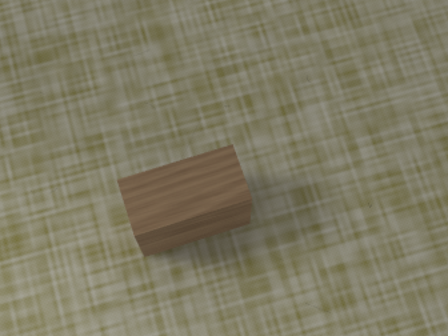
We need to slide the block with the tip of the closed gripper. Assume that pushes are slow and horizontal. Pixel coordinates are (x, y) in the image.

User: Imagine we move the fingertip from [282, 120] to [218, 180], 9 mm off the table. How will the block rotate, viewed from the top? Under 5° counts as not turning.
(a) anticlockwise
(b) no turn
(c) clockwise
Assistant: b
